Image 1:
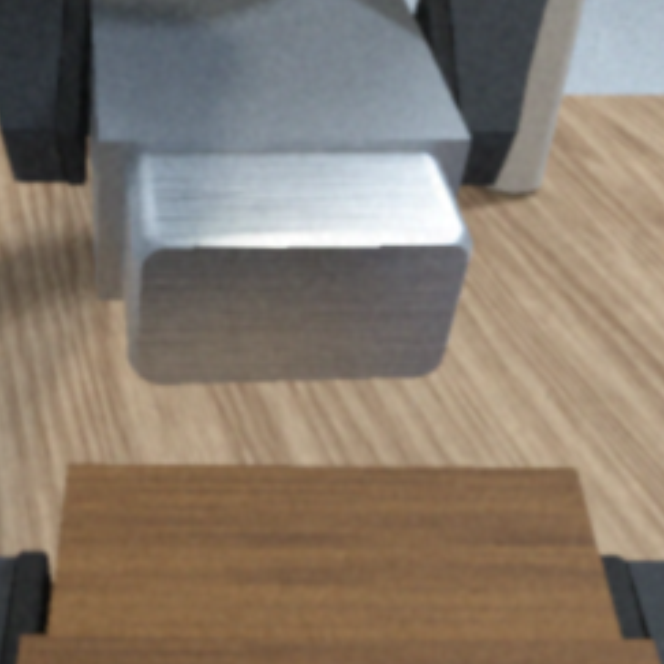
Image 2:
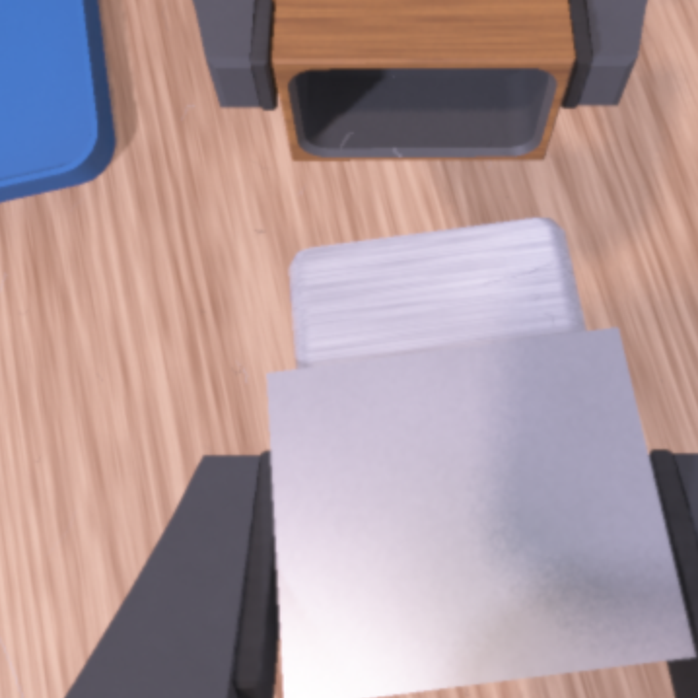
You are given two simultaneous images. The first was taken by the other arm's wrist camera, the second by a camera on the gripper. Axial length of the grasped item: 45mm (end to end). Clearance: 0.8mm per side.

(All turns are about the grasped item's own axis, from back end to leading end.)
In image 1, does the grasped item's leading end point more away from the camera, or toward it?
toward
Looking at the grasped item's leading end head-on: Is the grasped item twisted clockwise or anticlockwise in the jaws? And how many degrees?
clockwise, 4°
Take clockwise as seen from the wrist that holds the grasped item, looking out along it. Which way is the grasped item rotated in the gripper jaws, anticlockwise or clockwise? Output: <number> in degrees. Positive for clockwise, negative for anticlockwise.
-4
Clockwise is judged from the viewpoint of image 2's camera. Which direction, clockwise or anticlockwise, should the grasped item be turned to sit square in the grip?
clockwise
